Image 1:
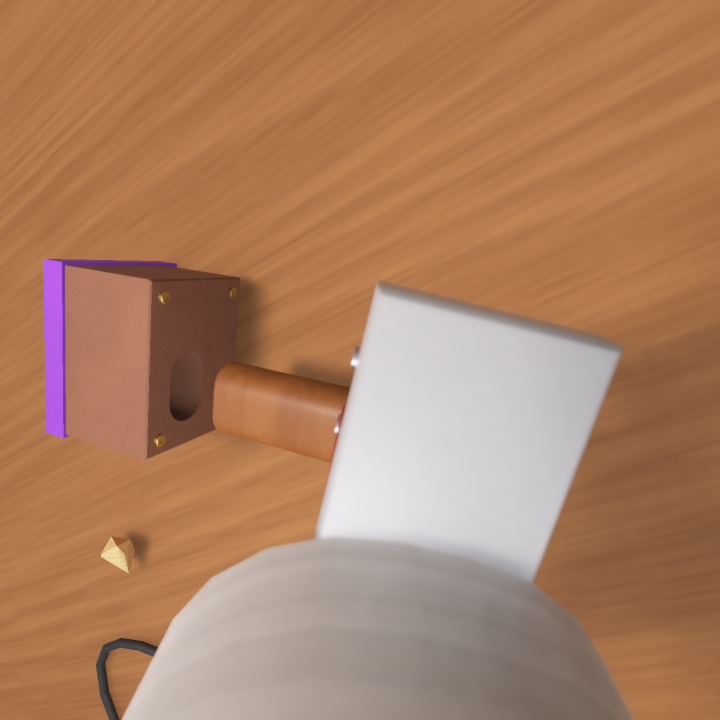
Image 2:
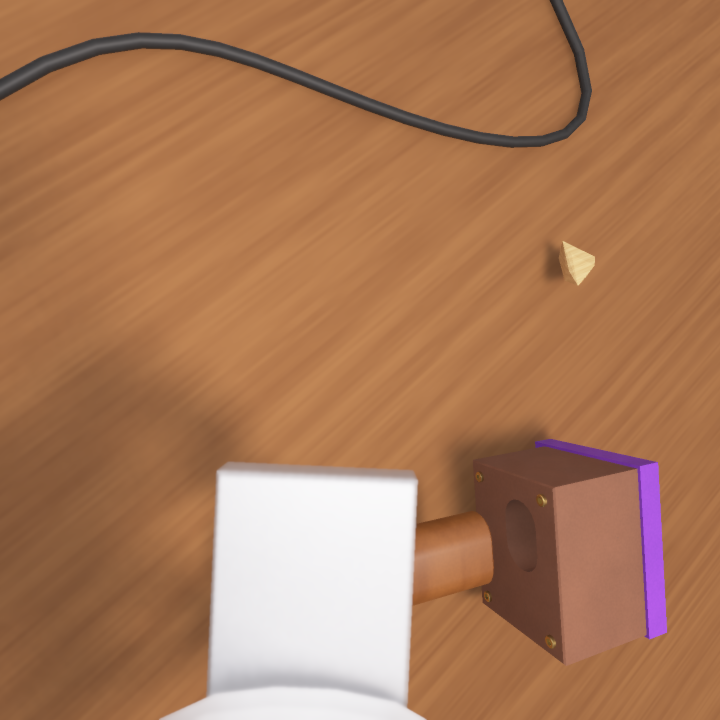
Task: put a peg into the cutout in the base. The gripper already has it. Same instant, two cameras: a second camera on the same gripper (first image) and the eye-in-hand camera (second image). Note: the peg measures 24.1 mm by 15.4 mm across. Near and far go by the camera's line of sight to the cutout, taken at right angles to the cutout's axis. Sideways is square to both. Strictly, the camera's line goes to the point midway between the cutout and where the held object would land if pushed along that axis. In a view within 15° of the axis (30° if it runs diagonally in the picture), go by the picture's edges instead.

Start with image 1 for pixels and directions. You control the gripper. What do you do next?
It's lined up and straight, so slide it straight in.
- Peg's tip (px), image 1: (226, 396)
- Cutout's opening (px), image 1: (186, 386)
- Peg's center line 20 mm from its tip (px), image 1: (277, 409)
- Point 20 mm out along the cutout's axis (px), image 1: (234, 398)
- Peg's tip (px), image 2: (480, 546)
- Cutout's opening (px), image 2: (520, 535)
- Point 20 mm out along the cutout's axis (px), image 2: (472, 548)
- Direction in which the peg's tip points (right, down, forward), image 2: [0.93, -0.09, 0.37]
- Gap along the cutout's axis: 16.9 mm
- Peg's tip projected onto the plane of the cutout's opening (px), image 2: (521, 535)
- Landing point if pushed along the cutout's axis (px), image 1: (186, 386)
